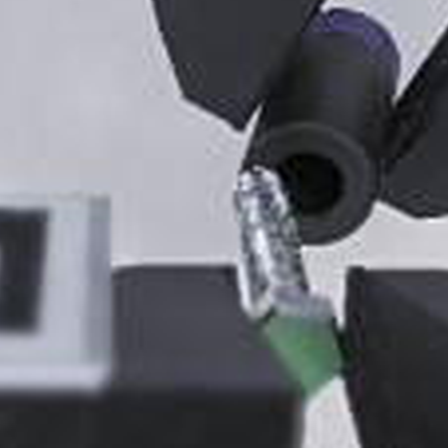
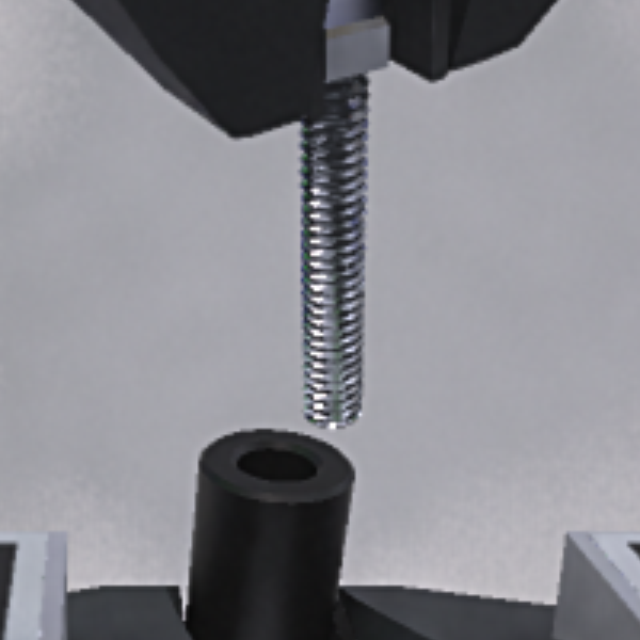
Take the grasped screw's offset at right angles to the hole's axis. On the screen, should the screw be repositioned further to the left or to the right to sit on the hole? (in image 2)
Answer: It should be repositioned further to the left.

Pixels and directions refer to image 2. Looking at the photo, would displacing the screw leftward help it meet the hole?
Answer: Yes

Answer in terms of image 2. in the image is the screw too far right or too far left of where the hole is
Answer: too far right

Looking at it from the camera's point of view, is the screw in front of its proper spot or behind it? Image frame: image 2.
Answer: behind

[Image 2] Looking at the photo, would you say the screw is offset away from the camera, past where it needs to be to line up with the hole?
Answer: Yes

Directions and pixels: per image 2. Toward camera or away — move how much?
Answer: 0.9 mm toward the camera.

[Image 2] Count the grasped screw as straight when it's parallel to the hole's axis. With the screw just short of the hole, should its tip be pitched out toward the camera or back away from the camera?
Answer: Out toward the camera

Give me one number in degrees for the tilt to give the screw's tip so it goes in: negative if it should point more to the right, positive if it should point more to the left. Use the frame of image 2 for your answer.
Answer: +6.2°

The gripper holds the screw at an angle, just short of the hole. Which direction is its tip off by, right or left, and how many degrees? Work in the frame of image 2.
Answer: Right, 6.2 degrees
